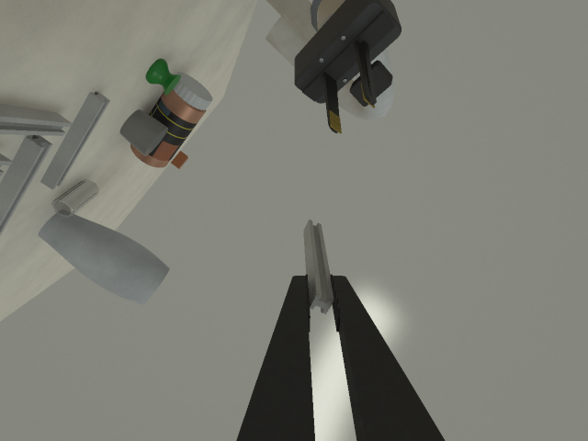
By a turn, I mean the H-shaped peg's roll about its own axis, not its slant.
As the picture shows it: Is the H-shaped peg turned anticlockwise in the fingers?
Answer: No
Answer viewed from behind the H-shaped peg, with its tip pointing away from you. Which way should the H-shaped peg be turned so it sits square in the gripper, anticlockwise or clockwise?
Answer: Anticlockwise
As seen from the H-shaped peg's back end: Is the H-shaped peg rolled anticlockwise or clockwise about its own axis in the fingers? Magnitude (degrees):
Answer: Clockwise, 23.5°
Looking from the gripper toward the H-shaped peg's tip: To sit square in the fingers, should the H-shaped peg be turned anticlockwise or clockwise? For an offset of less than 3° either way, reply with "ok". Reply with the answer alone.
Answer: Anticlockwise
